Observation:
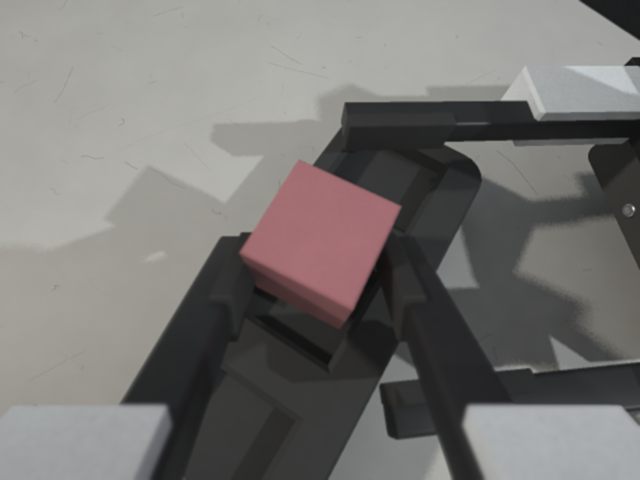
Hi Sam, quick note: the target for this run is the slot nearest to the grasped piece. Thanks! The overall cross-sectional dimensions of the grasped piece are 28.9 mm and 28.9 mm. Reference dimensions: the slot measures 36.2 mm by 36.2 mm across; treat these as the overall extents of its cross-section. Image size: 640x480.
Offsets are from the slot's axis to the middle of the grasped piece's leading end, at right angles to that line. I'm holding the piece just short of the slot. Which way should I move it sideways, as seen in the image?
Left.

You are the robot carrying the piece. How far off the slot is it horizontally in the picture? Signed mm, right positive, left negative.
+2.4 mm

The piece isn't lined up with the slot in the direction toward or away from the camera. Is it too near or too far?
Too far

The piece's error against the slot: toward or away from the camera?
Away

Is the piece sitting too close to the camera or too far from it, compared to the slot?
Too far

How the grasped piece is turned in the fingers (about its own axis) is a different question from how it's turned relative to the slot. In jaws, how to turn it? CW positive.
-27°

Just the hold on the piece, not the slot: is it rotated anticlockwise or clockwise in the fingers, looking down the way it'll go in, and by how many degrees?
Clockwise, 27°

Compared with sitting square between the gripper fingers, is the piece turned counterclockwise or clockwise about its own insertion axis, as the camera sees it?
Clockwise

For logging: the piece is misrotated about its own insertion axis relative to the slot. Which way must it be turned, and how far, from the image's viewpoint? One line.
clockwise 5 degrees
